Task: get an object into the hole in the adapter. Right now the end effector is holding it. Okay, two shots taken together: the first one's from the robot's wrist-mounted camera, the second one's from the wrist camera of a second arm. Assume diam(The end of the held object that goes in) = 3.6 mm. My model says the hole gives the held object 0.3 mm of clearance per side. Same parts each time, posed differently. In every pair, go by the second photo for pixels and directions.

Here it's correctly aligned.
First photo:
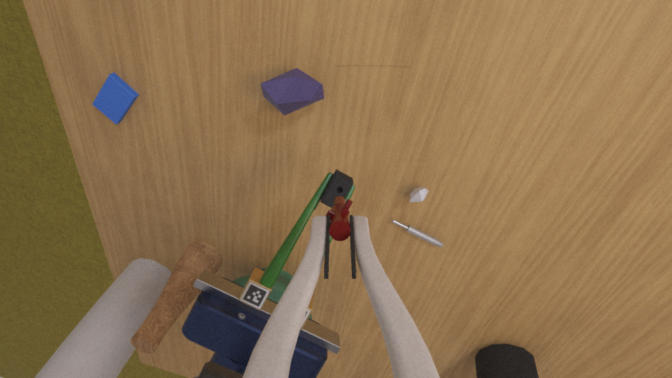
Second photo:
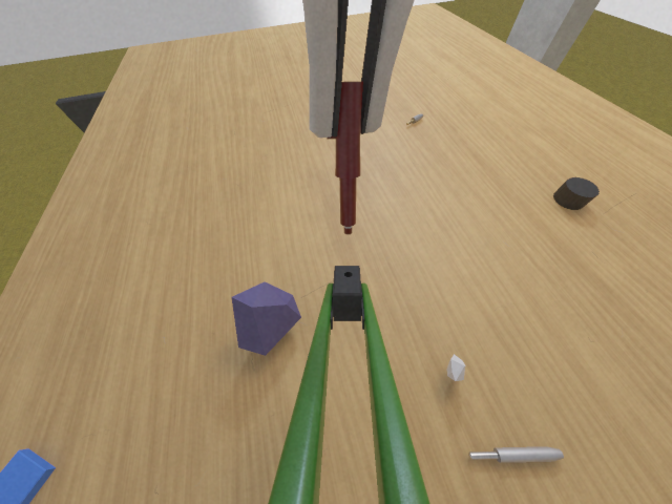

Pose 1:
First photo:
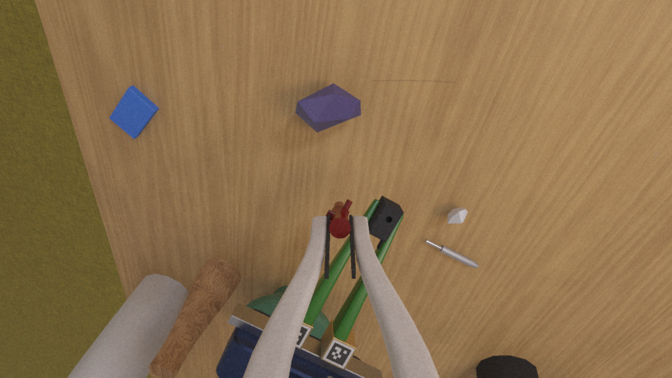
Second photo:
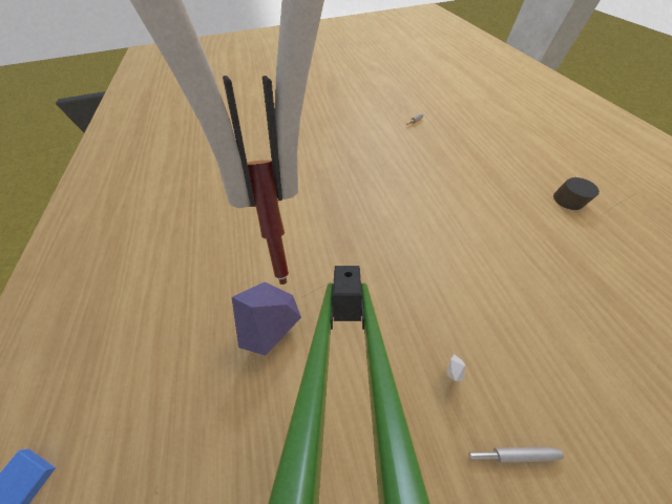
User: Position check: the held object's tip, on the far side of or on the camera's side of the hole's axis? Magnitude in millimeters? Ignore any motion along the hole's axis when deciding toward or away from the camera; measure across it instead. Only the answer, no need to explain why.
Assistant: Camera's side, 1.1 mm
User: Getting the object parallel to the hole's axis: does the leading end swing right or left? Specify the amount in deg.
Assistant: Left, 1.5°
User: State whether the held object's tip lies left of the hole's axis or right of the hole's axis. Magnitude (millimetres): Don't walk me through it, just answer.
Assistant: Left, 30.9 mm
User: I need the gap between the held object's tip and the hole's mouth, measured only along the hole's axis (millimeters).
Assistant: 0.3 mm

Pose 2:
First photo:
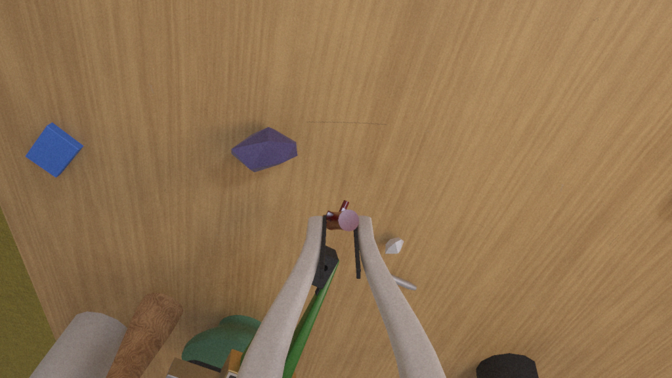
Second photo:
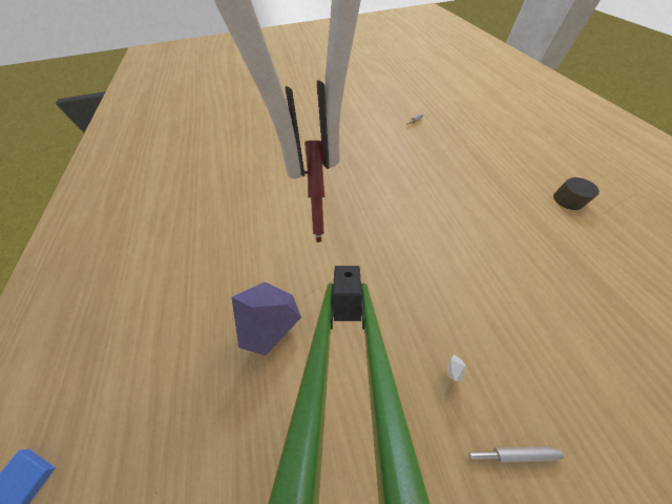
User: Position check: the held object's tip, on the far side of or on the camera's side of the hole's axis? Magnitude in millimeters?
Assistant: Far side, 27.8 mm
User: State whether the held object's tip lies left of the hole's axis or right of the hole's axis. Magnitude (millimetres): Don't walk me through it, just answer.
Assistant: Left, 14.6 mm
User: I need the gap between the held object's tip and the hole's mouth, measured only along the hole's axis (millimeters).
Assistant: 2.5 mm
